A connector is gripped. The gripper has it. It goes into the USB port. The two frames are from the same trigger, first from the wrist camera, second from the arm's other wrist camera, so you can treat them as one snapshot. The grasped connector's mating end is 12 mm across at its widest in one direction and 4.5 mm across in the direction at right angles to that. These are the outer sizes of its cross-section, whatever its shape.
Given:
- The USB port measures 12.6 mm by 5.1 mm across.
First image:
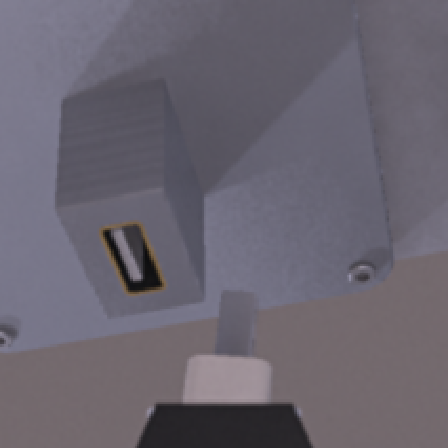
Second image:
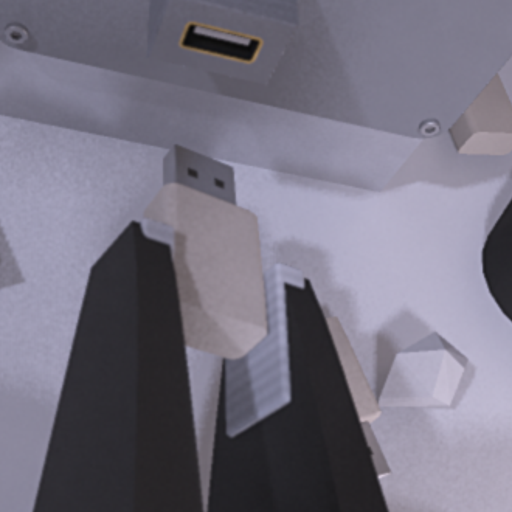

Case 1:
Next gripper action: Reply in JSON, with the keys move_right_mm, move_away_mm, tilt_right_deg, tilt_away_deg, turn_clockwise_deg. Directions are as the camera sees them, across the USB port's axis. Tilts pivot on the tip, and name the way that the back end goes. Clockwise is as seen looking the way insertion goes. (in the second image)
{"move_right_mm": 3.8, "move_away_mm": -14.0, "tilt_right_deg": -2, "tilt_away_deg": 7, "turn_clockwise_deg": -13}
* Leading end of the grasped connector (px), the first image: [239, 321]
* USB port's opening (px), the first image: [133, 259]
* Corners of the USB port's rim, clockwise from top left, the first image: [101, 230], [138, 223], [164, 287], [129, 293]
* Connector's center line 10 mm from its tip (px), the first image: [232, 384]
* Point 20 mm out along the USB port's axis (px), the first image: [130, 376]
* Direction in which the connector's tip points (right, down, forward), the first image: [0.10, -0.86, 0.50]
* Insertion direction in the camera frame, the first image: [-0.02, -0.85, 0.52]
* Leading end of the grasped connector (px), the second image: [198, 162]
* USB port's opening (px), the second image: [220, 42]
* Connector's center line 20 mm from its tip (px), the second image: [202, 251]
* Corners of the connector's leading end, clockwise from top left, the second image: [174, 142], [234, 166], [221, 182], [162, 159]
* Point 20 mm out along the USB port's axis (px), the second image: [221, 134]
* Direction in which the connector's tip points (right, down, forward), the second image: [-0.03, -0.80, 0.60]
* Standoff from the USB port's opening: 14.5 mm
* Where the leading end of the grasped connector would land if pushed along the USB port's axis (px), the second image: [199, 100]
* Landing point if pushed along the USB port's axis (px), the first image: [236, 237]
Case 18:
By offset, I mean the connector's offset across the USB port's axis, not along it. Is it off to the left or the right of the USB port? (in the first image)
right
